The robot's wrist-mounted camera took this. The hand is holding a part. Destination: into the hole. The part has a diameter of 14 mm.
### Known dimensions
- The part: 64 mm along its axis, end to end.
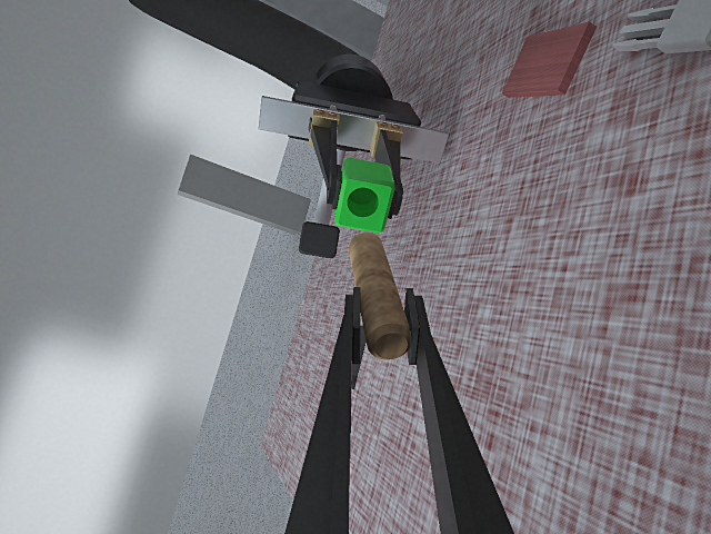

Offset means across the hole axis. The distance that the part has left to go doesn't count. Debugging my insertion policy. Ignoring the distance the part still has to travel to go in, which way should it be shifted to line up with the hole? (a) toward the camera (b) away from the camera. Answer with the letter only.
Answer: a
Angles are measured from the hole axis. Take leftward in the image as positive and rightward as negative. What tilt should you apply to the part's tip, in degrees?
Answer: -5°
